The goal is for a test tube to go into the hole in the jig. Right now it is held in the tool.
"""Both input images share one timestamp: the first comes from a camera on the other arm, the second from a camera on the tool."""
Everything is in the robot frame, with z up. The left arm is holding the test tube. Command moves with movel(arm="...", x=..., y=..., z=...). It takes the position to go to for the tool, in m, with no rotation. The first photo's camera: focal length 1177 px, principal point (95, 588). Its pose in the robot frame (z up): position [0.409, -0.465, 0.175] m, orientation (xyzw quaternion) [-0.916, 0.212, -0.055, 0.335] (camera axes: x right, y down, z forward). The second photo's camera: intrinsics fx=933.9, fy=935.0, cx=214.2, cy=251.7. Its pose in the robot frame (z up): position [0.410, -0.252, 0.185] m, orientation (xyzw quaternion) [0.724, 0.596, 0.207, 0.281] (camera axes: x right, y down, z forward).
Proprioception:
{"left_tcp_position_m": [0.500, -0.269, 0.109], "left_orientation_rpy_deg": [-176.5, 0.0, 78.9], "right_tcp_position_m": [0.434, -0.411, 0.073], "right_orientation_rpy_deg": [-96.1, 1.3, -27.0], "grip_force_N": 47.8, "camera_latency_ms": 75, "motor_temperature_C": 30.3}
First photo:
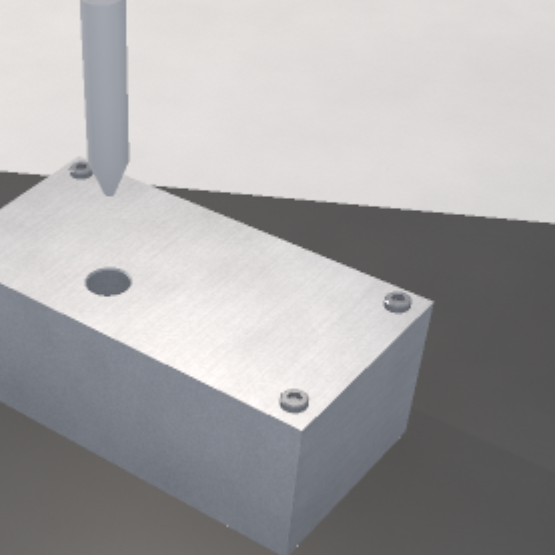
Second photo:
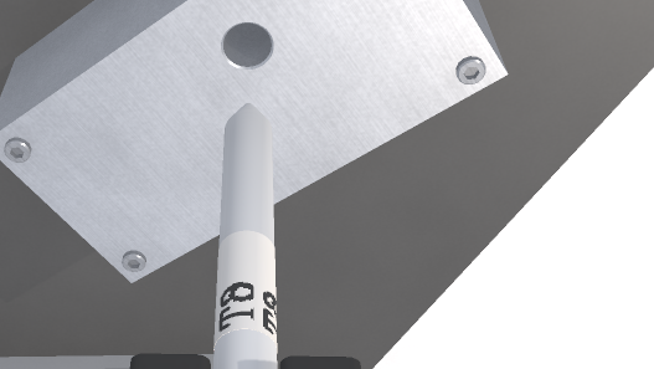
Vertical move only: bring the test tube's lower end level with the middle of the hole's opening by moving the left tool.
movel(arm="left", x=0.500, y=-0.269, z=0.088)
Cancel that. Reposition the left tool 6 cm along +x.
movel(arm="left", x=0.560, y=-0.269, z=0.109)
